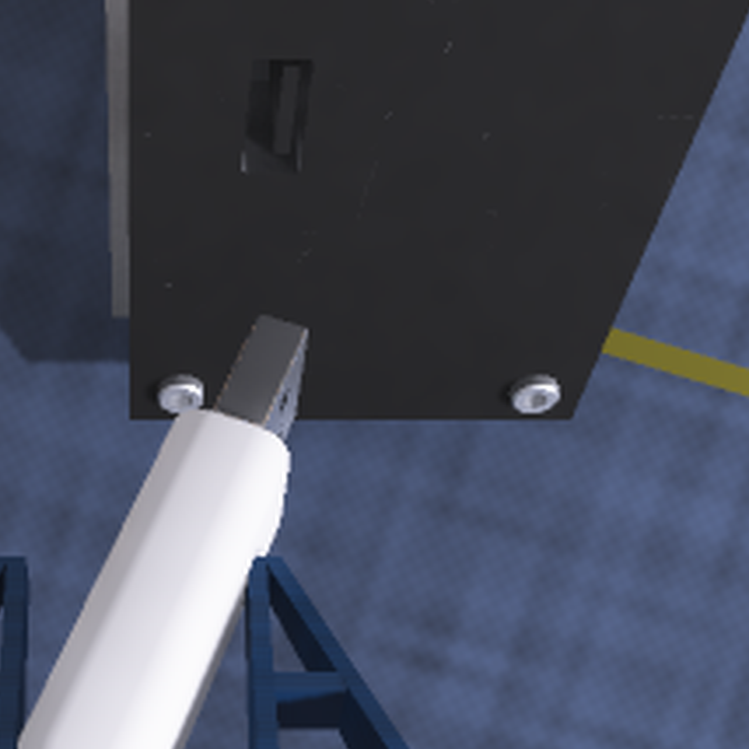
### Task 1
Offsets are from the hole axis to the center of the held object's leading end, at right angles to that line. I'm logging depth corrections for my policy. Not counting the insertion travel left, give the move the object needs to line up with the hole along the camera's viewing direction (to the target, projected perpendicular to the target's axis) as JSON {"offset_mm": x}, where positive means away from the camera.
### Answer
{"offset_mm": -11.9}
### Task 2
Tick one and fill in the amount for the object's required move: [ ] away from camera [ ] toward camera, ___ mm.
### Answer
Toward camera, 11.9 mm
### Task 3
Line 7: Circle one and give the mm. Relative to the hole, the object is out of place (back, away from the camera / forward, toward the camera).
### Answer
Back, away from the camera, 11.9 mm
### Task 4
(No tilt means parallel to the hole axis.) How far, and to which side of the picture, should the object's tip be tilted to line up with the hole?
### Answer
22° to the left
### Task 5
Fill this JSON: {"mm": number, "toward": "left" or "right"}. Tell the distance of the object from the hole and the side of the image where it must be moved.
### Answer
{"mm": 1.2, "toward": "right"}
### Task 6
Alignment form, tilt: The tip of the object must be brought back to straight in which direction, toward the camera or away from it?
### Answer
The tip must be brought back 4° toward the camera.
